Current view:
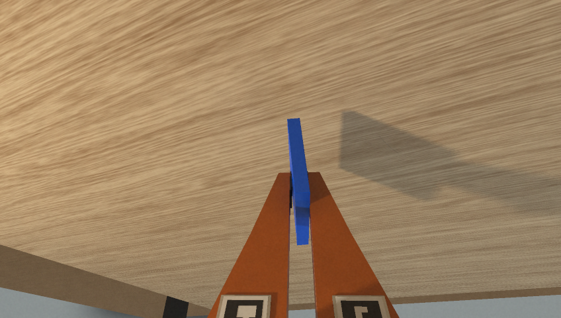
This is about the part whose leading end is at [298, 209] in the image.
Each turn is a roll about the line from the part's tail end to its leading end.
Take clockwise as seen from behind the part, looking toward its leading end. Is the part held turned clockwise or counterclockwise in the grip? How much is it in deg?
Counterclockwise, 5°
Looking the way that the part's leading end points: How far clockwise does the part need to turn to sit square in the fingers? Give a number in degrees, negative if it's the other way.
5
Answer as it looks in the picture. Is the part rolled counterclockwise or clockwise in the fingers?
Counterclockwise
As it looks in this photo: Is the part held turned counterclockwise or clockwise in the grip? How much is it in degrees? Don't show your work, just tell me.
Counterclockwise, 5°
